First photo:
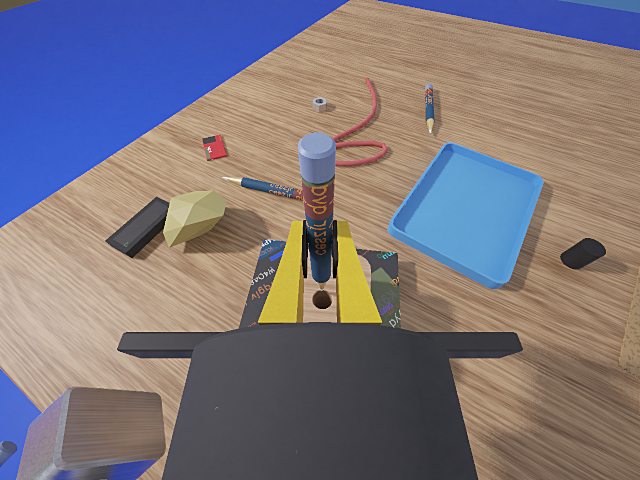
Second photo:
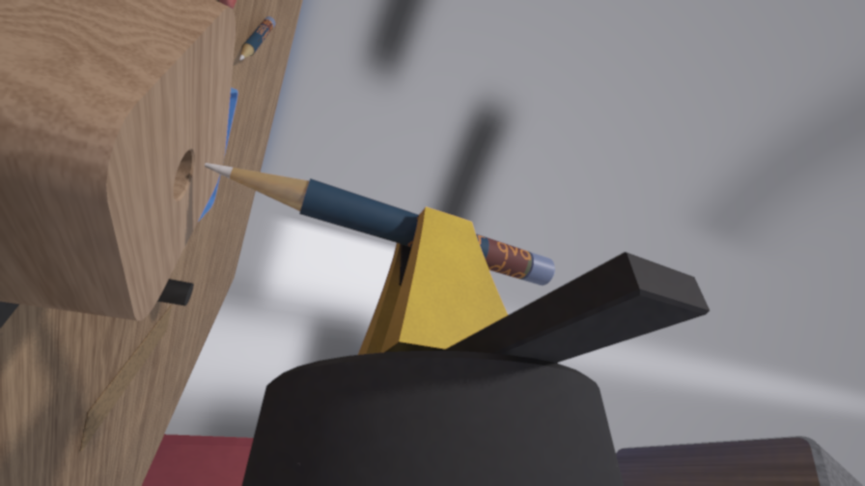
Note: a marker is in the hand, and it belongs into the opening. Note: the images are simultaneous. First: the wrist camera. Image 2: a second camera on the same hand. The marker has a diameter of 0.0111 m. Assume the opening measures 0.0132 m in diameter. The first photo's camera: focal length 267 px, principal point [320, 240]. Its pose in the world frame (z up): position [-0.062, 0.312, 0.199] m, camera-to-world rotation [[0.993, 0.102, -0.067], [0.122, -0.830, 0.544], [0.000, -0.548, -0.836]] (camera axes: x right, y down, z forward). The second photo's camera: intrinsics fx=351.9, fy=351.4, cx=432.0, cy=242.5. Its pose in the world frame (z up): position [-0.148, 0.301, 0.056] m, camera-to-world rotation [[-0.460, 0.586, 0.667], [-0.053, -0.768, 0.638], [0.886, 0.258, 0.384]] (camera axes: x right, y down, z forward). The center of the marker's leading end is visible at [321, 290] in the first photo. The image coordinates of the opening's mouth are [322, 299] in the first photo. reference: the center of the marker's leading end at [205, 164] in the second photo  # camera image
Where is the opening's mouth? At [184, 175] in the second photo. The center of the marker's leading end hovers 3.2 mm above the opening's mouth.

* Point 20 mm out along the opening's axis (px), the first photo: [322, 287]
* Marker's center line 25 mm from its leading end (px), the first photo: [321, 274]
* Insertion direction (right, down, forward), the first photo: [0.00, 0.55, 0.84]
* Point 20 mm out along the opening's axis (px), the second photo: [267, 198]
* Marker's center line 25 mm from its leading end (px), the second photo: [300, 194]
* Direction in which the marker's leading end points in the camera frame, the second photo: [-0.89, -0.28, -0.35]
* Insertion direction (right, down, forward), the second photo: [-0.89, -0.26, -0.38]
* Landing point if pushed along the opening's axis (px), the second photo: [191, 160]
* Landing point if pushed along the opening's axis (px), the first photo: [321, 292]
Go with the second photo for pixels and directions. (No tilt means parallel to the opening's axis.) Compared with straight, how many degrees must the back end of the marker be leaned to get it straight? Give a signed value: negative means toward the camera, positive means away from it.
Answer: +2°
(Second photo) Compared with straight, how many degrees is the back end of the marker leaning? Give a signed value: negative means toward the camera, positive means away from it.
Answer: -2°
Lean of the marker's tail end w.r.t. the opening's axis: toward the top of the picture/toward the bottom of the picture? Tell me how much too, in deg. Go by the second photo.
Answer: 1° down
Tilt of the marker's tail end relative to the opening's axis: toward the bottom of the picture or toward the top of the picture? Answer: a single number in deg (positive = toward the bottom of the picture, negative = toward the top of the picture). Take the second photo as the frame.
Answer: 1
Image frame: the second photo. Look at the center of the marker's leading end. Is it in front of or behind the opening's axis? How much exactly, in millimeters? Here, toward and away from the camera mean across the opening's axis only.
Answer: 2.6 mm behind
